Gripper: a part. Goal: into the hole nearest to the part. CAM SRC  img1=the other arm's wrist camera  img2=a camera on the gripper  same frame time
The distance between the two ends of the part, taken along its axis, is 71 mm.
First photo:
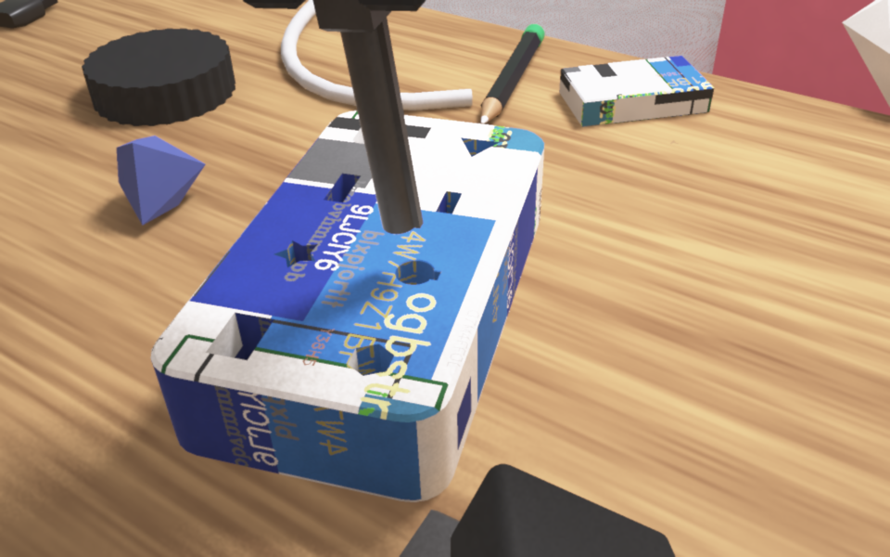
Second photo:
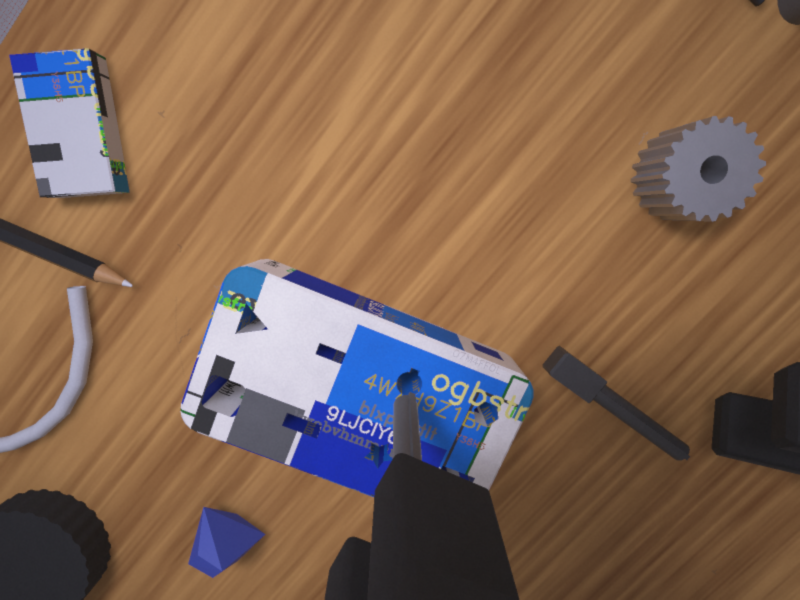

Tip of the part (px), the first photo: (400, 224)
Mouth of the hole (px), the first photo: (414, 271)
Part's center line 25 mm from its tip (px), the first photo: (381, 129)
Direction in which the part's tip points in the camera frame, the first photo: [0.13, 0.76, 0.63]
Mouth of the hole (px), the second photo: (409, 384)
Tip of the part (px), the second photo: (405, 405)
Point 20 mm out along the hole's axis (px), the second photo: (410, 406)
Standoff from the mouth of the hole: 13 mm
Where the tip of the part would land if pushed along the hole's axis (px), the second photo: (405, 391)
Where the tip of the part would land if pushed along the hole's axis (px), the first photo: (403, 268)
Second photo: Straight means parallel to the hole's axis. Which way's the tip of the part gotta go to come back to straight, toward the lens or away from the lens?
Away
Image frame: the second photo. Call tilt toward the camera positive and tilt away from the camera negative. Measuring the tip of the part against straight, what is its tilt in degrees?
+6.2°
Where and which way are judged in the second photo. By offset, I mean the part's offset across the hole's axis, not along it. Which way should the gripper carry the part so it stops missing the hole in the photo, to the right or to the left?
It should carry it to the right.
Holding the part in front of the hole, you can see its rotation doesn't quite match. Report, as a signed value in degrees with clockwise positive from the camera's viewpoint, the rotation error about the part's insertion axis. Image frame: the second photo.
+4.2 degrees
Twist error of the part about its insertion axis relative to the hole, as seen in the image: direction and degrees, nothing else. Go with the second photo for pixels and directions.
clockwise 4.2°
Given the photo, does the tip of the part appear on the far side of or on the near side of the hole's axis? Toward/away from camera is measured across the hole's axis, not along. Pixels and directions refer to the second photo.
Far side
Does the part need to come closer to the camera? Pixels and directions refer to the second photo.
Yes.
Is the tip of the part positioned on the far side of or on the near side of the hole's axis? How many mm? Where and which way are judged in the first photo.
2 mm to the far side
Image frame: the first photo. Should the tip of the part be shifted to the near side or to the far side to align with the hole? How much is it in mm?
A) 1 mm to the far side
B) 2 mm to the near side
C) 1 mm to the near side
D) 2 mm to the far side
B
